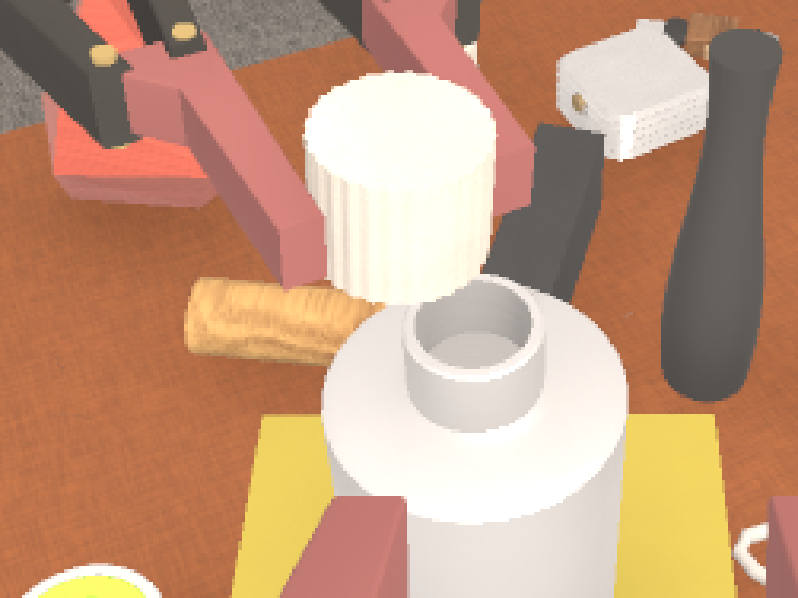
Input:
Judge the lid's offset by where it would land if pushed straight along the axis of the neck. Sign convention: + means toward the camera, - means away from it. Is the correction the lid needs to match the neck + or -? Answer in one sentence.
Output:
The correction is -.
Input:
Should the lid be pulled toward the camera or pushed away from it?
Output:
pushed
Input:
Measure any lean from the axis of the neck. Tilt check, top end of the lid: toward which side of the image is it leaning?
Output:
Right
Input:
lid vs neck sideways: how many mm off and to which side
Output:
12.8 mm, left
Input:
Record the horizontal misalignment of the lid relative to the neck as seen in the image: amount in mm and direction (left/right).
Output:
12.8 mm left
